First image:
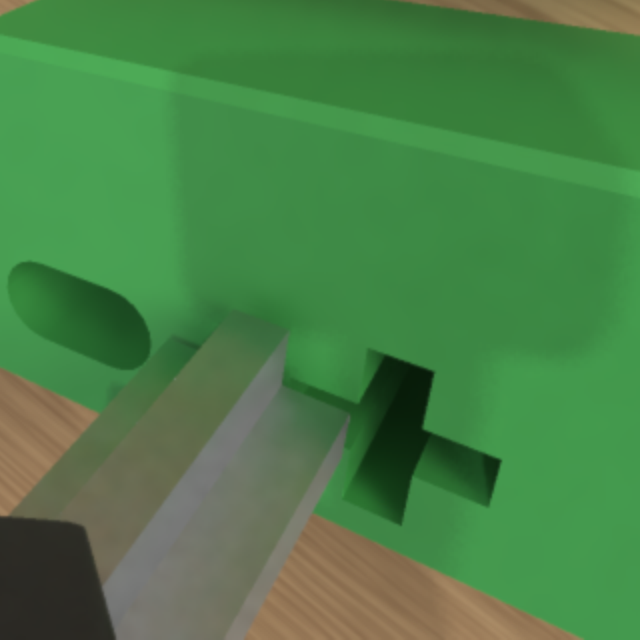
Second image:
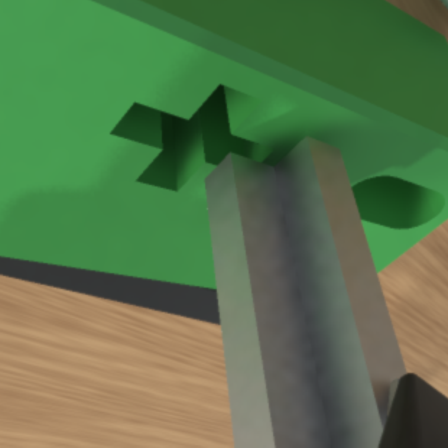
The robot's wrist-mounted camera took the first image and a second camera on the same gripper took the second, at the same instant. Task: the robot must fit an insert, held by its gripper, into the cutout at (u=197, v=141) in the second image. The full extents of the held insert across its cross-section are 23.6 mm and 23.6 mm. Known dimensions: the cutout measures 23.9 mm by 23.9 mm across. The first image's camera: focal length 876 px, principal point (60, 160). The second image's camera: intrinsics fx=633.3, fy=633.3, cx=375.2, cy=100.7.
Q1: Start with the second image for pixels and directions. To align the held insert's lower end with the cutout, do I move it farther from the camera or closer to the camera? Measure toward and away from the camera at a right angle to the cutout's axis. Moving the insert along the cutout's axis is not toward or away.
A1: closer

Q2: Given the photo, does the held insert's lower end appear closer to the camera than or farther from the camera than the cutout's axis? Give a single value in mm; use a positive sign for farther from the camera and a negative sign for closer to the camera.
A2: +10.8

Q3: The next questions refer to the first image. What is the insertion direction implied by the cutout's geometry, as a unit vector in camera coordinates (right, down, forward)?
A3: [0.57, -0.38, 0.72]

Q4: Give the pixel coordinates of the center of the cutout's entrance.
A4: (385, 439)

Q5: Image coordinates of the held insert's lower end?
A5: (255, 390)

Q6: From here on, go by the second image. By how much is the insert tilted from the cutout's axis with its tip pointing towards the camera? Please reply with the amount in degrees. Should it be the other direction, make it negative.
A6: -0.3

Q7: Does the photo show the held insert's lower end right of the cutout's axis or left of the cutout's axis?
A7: right

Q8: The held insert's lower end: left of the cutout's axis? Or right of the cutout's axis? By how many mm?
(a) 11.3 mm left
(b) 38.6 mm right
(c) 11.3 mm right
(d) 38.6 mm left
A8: c

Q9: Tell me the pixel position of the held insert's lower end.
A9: (276, 179)

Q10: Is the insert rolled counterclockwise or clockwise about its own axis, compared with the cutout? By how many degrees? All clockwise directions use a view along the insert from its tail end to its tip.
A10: 1.3 deg clockwise

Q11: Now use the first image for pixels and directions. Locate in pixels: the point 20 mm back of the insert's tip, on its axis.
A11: (179, 497)

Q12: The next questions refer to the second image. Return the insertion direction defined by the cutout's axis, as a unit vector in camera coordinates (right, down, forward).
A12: [-0.26, -0.71, 0.65]

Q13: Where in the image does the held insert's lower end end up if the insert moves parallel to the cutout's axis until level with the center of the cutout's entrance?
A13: (275, 171)

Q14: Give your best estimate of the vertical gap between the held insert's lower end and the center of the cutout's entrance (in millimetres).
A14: 1.6

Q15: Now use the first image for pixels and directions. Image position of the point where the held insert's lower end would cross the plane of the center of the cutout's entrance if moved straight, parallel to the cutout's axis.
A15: (260, 382)

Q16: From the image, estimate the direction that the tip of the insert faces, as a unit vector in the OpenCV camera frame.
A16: [0.57, -0.39, 0.72]
